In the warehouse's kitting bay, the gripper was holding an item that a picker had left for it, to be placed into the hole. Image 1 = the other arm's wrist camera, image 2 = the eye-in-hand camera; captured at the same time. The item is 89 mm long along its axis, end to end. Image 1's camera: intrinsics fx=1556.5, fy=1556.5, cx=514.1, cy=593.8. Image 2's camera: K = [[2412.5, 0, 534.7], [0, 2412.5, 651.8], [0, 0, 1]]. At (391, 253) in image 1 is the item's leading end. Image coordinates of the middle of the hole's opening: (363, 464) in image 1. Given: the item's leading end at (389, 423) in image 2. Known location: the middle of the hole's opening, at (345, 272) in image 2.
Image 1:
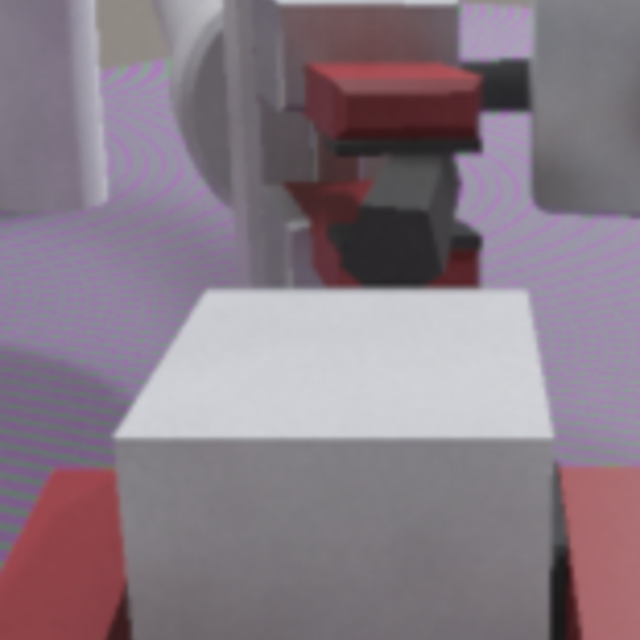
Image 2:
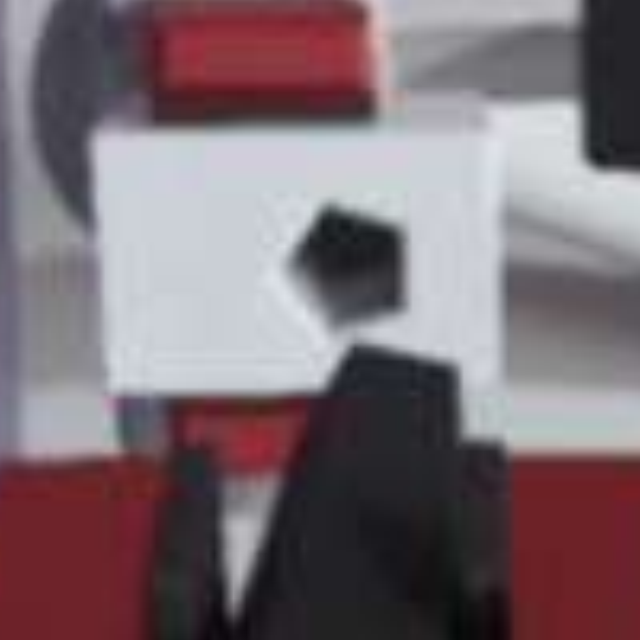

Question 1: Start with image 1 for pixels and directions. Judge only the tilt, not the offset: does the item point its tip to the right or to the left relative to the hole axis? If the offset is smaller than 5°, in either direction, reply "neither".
neither
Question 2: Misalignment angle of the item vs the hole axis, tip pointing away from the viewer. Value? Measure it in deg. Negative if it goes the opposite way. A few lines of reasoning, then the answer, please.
Tip at (391, 253)
50 mm back along its center line: (413, 197)
If it were straight, that would be at (404, 186)
The difference has a component of 9.3 px away from the viewer
At about 6.51 px/mm, that's 9.3 / 6.51 = 1.4 mm
Its rear end leans asin(1.4 / 50) = 2° that way, so its tip points toward the viewer
=> -2
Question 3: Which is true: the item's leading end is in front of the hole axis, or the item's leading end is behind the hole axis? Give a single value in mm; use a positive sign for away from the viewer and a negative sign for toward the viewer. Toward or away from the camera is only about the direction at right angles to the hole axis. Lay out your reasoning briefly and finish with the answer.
Tip at (391, 253), hole at (363, 464)
Gap along the axis ≈ 67.9 mm
Pushed straight in, it lands at (362, 416)
Its miss has a component of 46.9 px toward the viewer
Scale that way ≈ 10.91 px/mm
Offset = 46.9 / 10.91 = 4.3 mm
=> -4.3
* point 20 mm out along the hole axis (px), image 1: (374, 397)
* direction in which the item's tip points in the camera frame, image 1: [0.00, 0.38, -0.93]
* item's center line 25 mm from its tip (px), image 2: (376, 498)
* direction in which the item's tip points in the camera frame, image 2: [-0.02, -0.29, 0.96]
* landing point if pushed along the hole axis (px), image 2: (388, 271)
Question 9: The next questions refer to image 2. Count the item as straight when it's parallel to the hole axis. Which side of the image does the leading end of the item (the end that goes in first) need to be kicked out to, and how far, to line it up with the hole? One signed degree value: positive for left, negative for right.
2°
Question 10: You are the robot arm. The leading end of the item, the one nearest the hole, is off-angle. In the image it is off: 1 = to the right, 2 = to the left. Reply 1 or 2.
1
